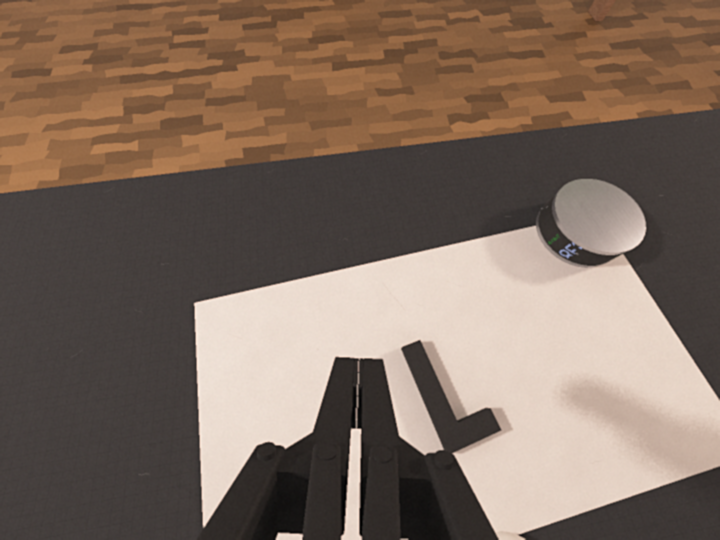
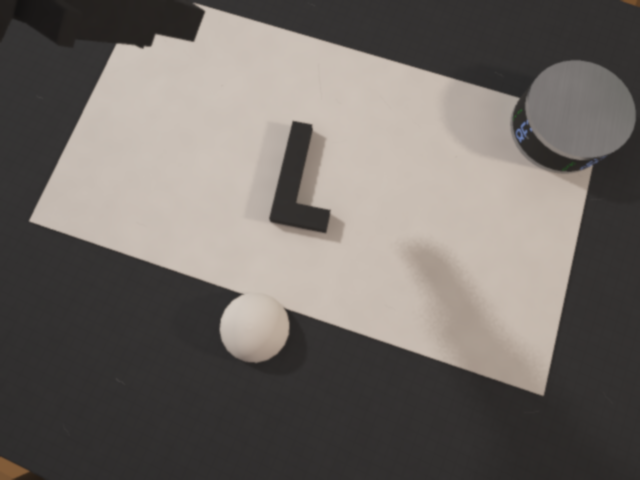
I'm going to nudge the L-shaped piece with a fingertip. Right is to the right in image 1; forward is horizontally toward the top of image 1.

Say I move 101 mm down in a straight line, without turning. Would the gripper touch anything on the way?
No
